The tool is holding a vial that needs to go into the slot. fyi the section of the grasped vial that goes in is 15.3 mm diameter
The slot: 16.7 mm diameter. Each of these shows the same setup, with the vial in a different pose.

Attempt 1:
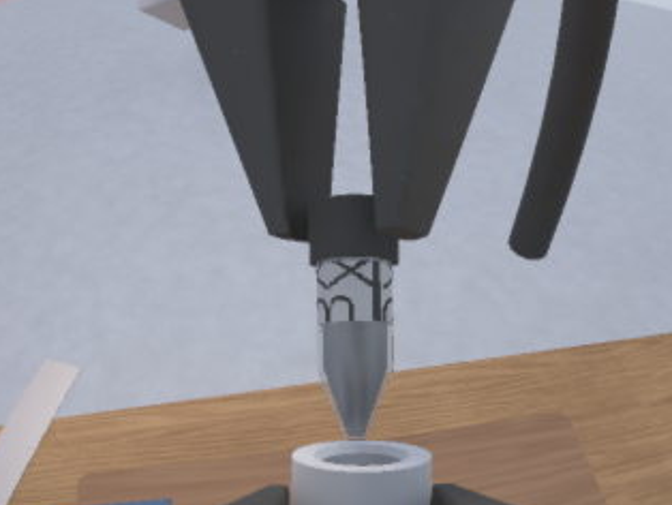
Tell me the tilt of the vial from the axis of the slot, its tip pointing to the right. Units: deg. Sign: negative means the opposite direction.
+1
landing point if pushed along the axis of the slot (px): (355, 457)

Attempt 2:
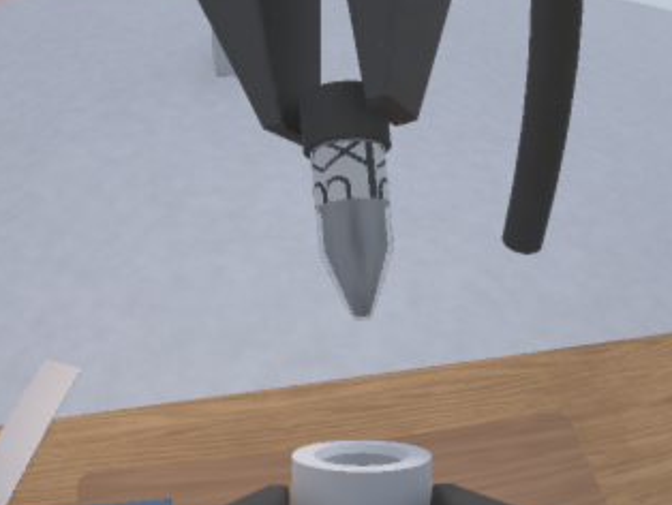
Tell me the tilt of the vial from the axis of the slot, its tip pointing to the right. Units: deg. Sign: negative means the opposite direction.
+5
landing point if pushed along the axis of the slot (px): (361, 454)

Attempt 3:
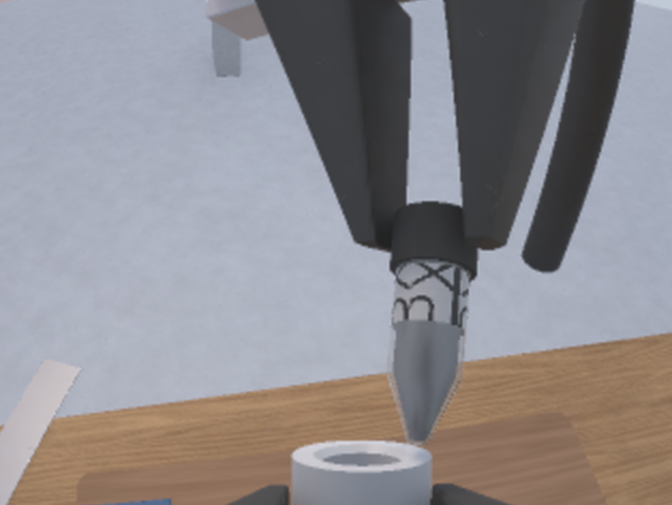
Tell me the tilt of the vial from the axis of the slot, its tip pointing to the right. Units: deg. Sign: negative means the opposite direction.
-5
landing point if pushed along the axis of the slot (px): (416, 460)

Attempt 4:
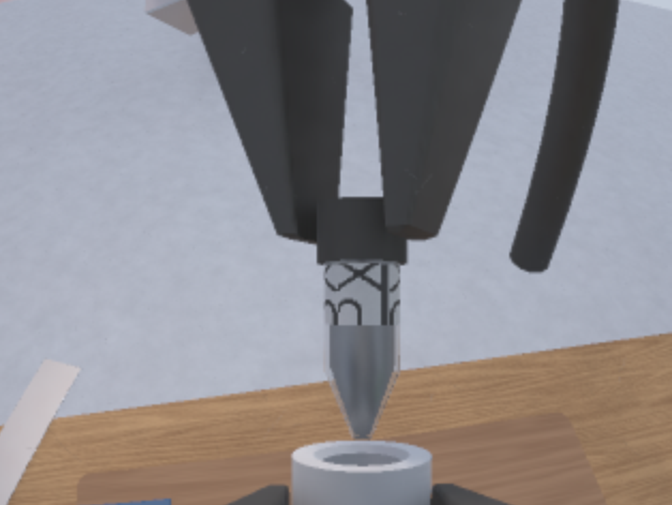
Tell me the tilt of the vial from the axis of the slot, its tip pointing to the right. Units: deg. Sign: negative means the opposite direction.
0
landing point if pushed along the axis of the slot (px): (361, 454)

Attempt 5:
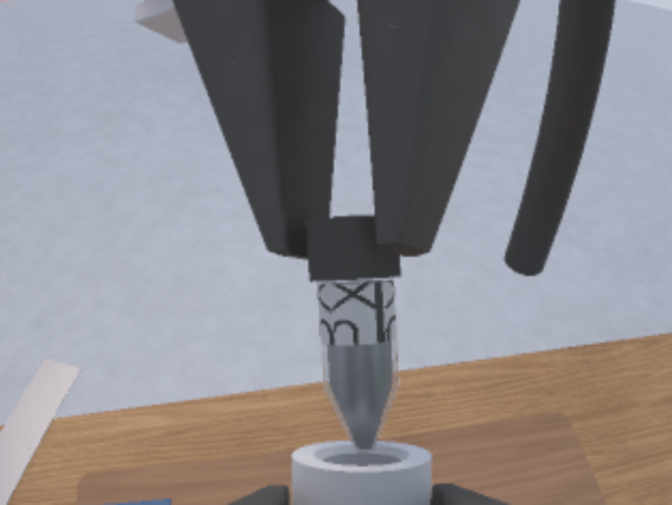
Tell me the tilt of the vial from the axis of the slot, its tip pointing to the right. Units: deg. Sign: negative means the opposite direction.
+3
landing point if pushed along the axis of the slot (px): (364, 452)

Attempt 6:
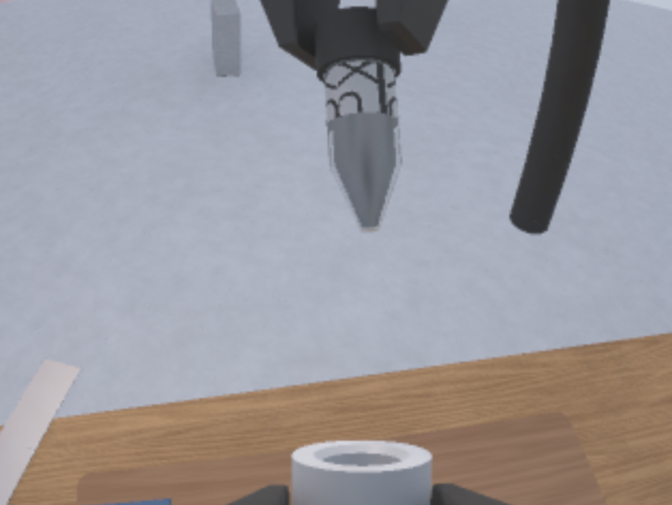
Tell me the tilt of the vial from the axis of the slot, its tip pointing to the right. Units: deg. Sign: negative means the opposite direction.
+3
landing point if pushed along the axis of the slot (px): (369, 451)

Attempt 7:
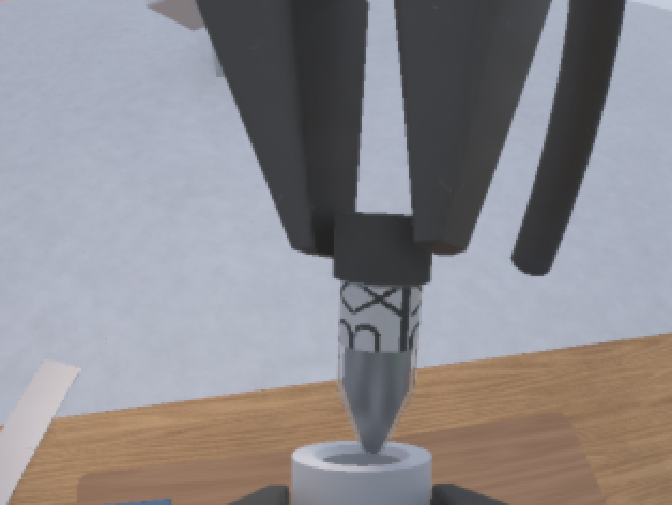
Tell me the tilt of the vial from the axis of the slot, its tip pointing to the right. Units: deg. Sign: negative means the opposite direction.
-3
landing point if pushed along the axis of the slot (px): (371, 456)

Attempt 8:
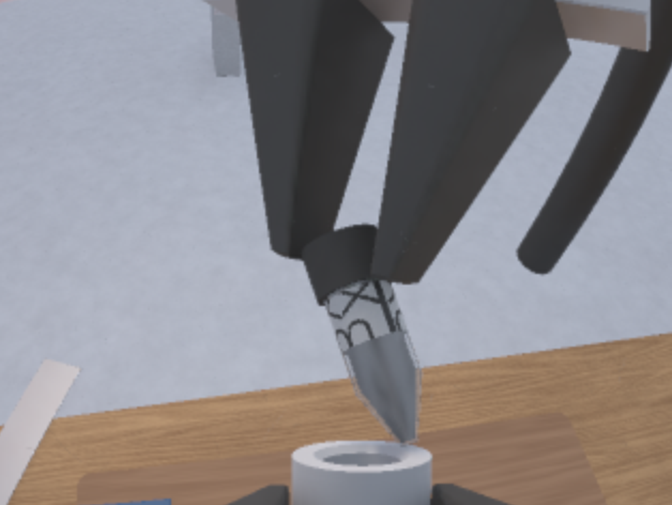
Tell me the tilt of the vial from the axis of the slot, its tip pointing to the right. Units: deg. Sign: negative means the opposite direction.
+19
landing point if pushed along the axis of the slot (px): (409, 448)
